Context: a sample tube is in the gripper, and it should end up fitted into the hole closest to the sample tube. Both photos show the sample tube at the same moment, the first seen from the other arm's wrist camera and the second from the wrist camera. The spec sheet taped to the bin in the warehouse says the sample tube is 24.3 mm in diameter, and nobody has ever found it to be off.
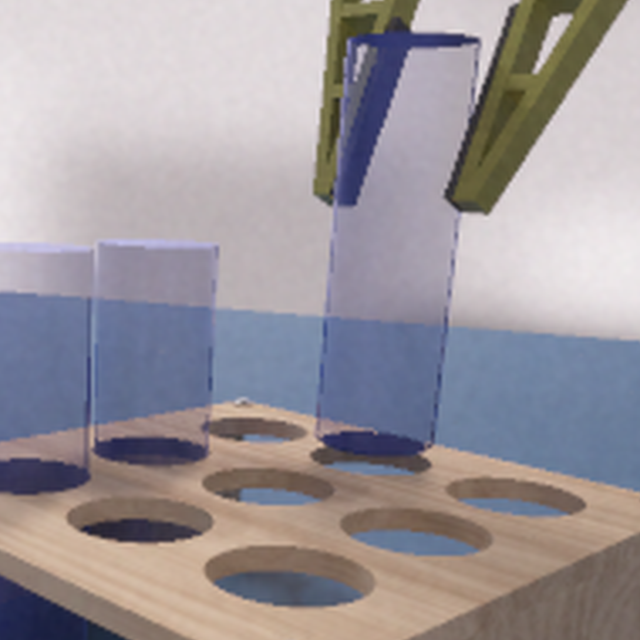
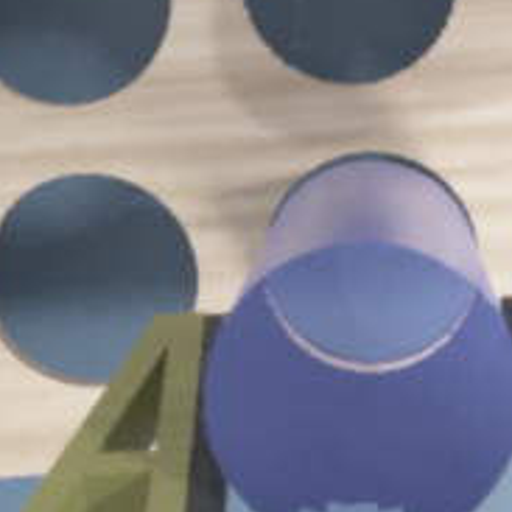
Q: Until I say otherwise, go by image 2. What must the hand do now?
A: It's lined up and straight, so guide it straight in.
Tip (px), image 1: [373, 443]
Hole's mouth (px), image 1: [370, 459]
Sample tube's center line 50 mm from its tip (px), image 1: [398, 194]
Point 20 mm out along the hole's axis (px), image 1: [379, 364]
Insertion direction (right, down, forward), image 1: [-0.03, 0.95, 0.30]
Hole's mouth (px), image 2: [372, 258]
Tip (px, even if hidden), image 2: [371, 265]
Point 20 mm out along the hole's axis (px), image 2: [370, 283]
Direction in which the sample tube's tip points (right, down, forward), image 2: [-0.06, -0.15, 0.99]
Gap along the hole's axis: 3.4 mm
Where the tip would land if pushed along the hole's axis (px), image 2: [371, 261]
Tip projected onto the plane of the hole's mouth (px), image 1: [371, 459]

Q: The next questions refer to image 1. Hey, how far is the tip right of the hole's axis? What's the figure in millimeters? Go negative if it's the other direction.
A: 0.3

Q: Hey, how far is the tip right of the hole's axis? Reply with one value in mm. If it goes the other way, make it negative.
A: 0.3
